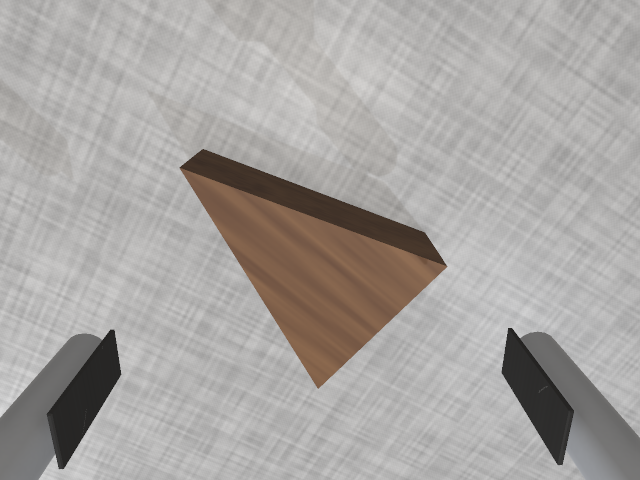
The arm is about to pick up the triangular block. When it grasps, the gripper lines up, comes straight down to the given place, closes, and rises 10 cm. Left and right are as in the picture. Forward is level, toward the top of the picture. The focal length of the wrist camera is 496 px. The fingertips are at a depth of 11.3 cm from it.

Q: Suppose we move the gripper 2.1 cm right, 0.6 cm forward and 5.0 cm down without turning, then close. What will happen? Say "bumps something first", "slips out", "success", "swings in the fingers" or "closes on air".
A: success

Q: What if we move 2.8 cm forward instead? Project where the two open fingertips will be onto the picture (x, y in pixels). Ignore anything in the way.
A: [99, 234] and [521, 234]

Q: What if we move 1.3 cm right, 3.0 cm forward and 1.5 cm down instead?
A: [179, 204] and [550, 204]

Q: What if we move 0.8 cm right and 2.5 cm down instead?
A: [180, 301] and [499, 300]

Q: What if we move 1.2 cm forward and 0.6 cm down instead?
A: [120, 291] and [501, 290]

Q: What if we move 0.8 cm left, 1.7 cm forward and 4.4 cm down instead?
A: [139, 223] and [432, 223]

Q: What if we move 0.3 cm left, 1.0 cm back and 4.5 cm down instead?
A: [164, 301] and [440, 300]
